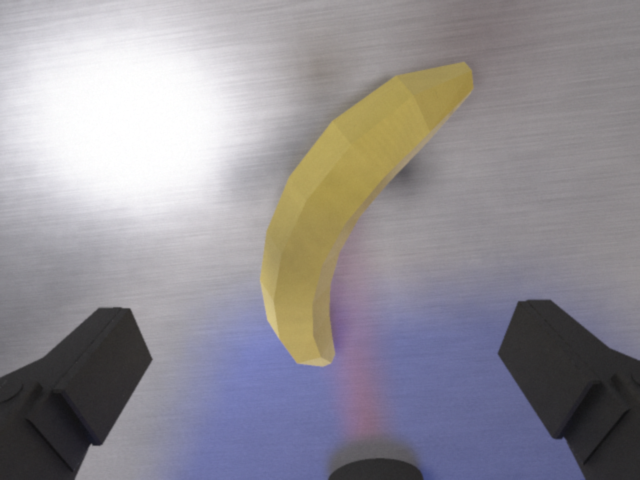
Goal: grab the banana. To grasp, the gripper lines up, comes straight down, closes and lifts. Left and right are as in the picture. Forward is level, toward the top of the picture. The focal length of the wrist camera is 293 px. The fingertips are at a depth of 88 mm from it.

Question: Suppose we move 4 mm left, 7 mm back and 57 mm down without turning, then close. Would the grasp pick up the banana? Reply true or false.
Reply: true

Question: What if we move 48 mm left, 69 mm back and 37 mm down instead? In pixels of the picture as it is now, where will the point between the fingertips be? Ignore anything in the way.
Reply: [230, 373]

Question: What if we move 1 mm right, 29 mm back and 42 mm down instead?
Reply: [323, 308]

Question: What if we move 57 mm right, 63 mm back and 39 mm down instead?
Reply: [431, 362]

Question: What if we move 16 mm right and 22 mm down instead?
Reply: [366, 285]

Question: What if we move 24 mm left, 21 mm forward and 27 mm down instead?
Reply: [252, 228]

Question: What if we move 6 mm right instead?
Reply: [344, 331]

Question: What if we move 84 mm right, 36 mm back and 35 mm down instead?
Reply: [504, 330]

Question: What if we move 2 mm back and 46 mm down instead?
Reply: [322, 255]
